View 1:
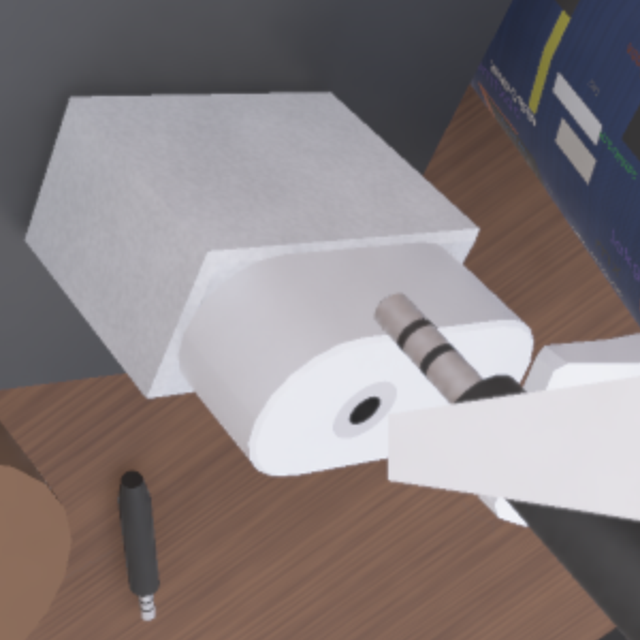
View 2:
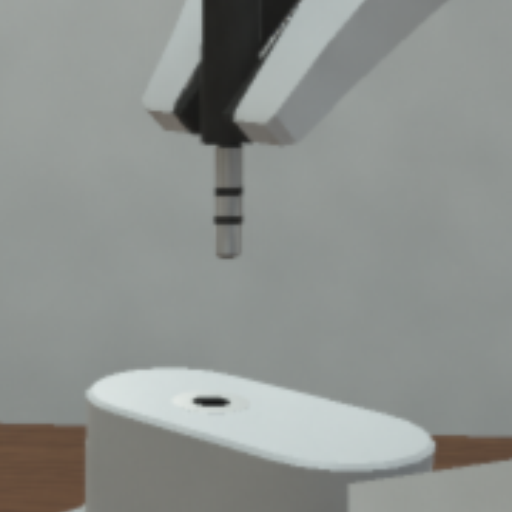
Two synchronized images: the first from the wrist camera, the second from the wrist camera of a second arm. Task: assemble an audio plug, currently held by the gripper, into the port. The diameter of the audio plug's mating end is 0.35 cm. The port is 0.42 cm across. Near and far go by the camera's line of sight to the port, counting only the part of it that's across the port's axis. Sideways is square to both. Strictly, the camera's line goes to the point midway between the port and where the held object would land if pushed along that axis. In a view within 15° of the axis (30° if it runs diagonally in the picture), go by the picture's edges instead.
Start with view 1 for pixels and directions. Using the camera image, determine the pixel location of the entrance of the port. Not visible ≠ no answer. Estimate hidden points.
[364, 410]
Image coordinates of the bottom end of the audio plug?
[387, 305]
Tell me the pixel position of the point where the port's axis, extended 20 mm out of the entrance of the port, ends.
[479, 537]
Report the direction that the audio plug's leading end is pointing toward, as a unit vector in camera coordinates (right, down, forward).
[-0.39, -0.67, 0.63]
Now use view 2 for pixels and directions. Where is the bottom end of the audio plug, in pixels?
[227, 257]
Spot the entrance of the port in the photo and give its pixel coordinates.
[211, 402]
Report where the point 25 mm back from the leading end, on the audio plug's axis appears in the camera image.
[230, 48]
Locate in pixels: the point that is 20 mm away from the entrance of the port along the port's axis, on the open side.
[221, 216]
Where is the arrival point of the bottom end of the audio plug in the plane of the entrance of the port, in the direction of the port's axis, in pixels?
[223, 334]
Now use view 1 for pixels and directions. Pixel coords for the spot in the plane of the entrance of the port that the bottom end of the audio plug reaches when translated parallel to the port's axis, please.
[324, 240]
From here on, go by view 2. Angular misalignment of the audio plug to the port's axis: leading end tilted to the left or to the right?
Right
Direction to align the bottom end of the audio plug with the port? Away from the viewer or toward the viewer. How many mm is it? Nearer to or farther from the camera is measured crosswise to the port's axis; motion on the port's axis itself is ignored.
Toward, 30.9 mm
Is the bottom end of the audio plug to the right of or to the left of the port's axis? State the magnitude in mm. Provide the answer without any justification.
Right, 0.9 mm
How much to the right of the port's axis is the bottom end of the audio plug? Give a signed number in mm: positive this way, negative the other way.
+0.9
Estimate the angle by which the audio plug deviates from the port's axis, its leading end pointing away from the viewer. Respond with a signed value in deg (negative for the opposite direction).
-3
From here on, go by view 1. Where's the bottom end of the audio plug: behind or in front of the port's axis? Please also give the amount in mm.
In front, 29.7 mm
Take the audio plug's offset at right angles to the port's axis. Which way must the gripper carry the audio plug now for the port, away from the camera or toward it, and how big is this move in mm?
Away from the camera, 29.7 mm.
